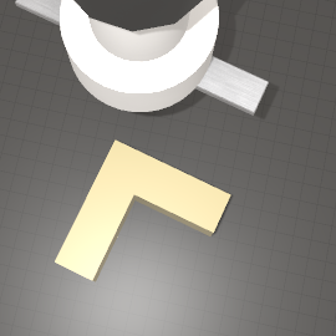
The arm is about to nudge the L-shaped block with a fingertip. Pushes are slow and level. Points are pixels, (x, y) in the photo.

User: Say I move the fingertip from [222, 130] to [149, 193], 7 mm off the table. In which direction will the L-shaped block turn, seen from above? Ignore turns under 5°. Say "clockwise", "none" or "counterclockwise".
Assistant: none
